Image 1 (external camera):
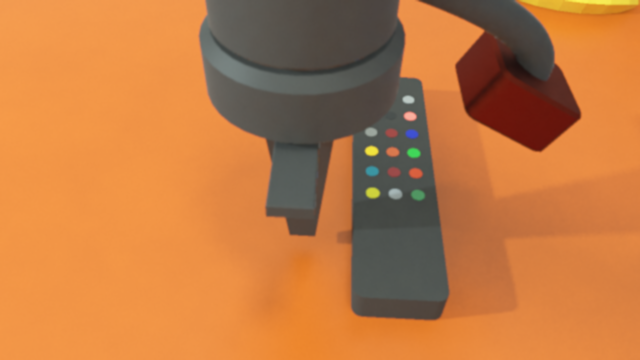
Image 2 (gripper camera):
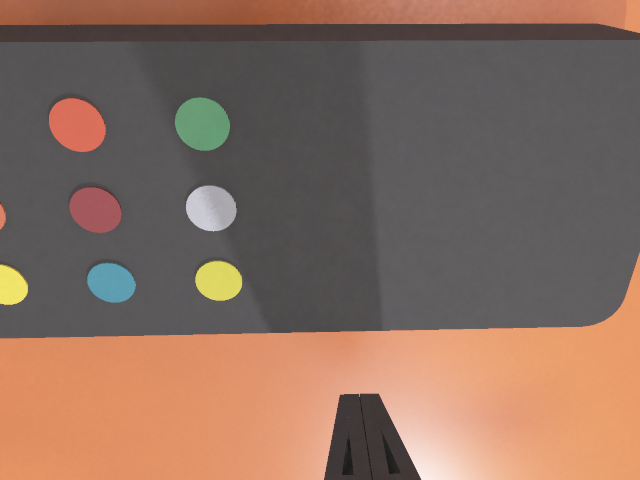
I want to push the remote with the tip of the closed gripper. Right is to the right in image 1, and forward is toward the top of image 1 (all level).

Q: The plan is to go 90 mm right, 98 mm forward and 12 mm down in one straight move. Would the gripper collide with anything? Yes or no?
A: Yes
